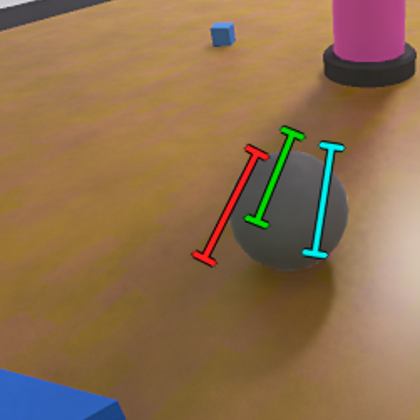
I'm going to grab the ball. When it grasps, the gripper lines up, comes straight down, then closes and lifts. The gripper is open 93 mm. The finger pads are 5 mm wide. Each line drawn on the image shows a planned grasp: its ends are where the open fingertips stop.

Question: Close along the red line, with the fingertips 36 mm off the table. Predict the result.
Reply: It slips out as the fingers close.
